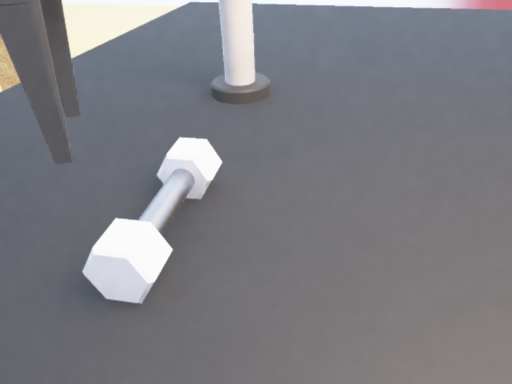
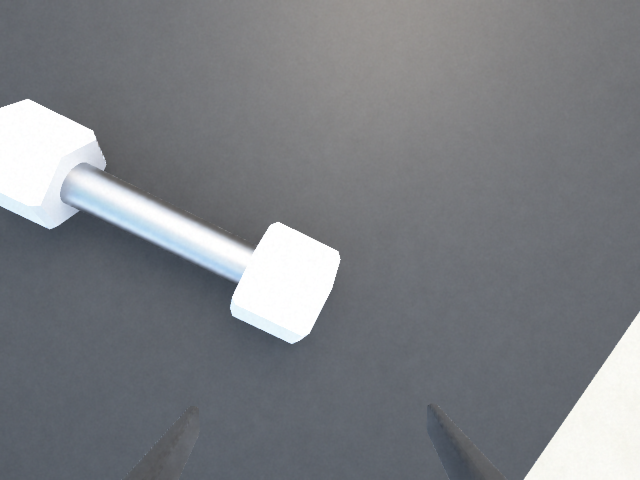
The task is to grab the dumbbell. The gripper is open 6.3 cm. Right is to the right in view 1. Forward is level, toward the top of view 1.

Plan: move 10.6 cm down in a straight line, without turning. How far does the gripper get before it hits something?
About 9.4 cm
